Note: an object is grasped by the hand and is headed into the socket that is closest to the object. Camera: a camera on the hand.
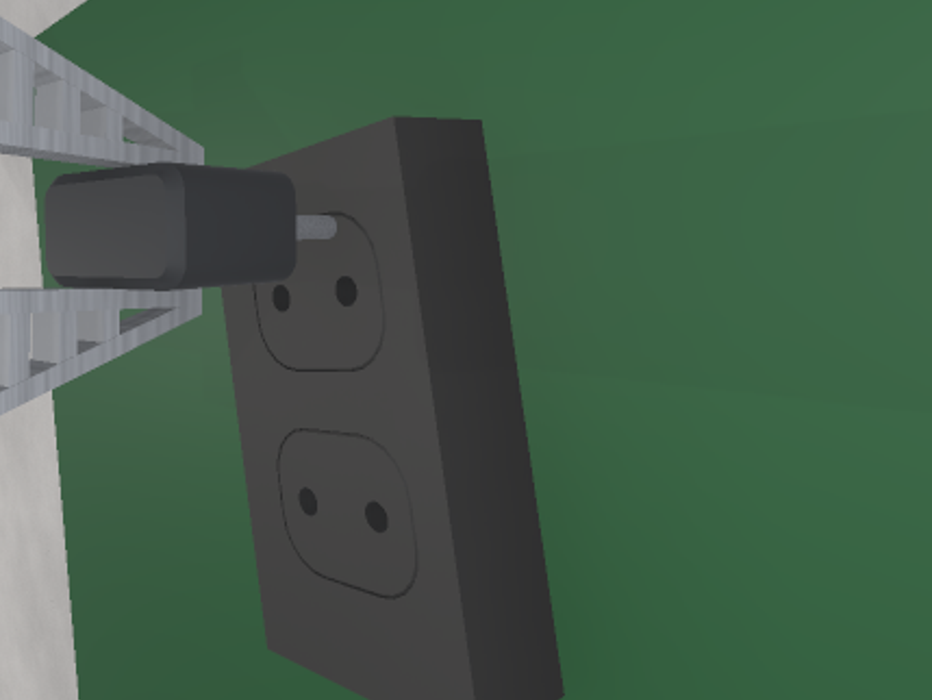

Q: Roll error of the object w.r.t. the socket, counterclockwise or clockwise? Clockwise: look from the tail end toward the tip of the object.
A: Clockwise

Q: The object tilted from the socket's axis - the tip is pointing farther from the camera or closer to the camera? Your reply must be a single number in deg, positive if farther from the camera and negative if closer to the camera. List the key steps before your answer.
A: Tip at (288, 228)
30 mm back along its center line: (174, 228)
If it were straight, that would be at (152, 238)
The difference has a component of 18.9 px closer to the camera
At about 3.06 px/mm, that's 18.9 / 3.06 = 6.2 mm
Its tail end leans asin(6.2 / 30) = 12° that way, so its tip points farther from the camera
Answer: 12

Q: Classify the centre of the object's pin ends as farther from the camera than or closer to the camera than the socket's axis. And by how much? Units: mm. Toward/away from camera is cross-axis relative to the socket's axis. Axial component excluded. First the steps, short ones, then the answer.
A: Tip at (288, 228), socket at (311, 294)
Gap along the axis ≈ 2.4 mm
Pushed straight in, it lands at (297, 228)
Its miss has a component of 6.8 px farther from the camera
Scale that way ≈ 3.38 px/mm
Offset = 6.8 / 3.38 = 2.0 mm
Answer: Farther, 2.0 mm

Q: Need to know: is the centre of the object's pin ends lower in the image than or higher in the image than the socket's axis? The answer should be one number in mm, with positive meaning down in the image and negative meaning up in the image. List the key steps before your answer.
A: Tip at (288, 228), socket at (311, 294)
Gap along the axis ≈ 2.4 mm
Pushed straight in, it lands at (297, 228)
Its miss has a component of 68.0 px up in the image
Scale that way ≈ 5.17 px/mm
Offset = 68.0 / 5.17 = 13.2 mm
Answer: -13.2
